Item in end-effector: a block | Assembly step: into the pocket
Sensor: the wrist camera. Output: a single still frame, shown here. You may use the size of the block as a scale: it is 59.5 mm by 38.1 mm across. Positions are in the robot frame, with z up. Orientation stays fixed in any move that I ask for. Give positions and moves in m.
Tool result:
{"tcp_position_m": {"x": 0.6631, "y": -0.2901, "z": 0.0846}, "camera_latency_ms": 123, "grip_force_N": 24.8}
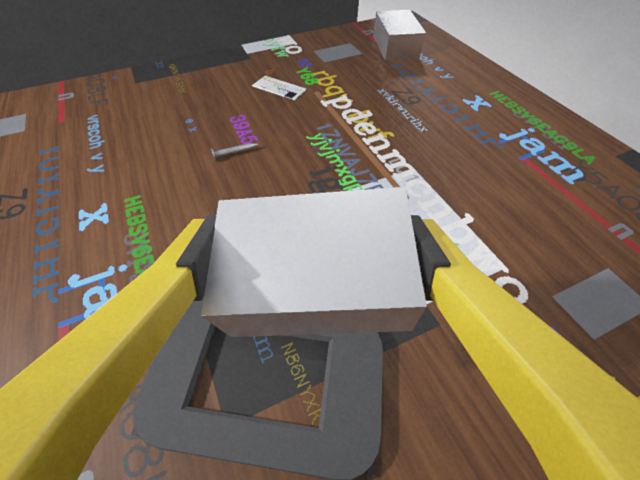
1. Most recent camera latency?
123 ms
